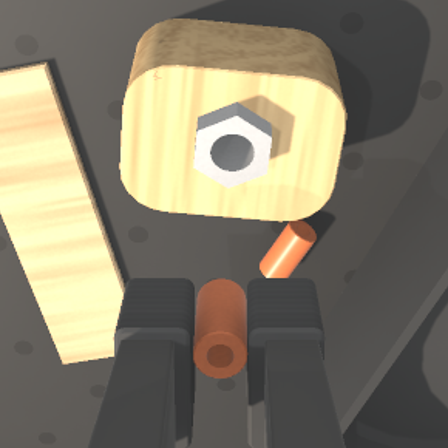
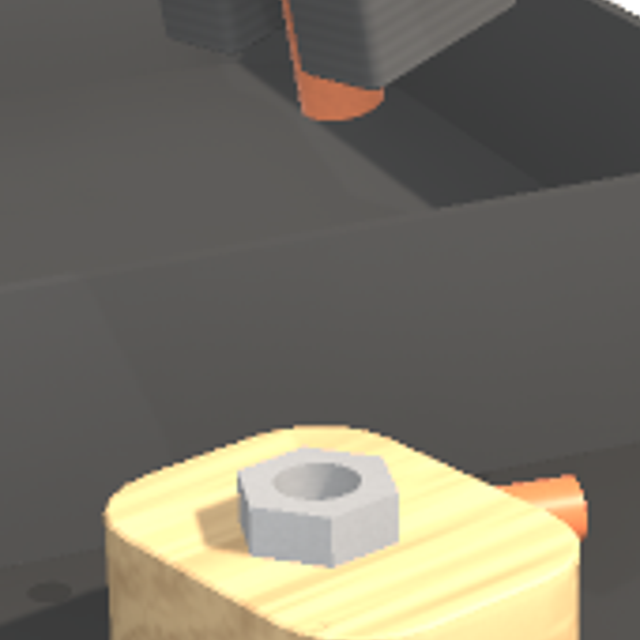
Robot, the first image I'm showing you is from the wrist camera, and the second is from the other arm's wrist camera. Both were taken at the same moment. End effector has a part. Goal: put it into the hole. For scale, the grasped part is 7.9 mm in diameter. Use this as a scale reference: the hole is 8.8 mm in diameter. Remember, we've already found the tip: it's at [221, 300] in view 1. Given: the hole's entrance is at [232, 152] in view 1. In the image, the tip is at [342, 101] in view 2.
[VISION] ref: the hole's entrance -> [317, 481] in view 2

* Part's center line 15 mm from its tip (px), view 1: [220, 356]
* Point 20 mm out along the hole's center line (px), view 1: [232, 213]
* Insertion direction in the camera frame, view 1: [0.00, -0.48, 0.88]
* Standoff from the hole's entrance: 39.1 mm
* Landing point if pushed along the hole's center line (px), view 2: [351, 475]
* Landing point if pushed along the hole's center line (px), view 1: [224, 166]

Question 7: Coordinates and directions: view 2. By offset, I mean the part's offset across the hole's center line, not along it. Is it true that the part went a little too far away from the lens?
Yes

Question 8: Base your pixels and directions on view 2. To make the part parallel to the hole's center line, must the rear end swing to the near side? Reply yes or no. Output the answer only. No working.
No

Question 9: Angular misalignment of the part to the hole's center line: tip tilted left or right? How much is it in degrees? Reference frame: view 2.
Right, 7.9°

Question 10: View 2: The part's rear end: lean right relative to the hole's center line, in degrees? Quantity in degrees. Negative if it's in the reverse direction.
-7.9
